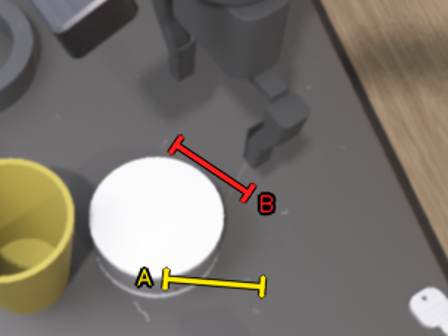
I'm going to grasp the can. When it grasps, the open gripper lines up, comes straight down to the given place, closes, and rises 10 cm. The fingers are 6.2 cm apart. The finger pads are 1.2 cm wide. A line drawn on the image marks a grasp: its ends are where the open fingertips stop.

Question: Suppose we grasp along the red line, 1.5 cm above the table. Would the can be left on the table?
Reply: Yes
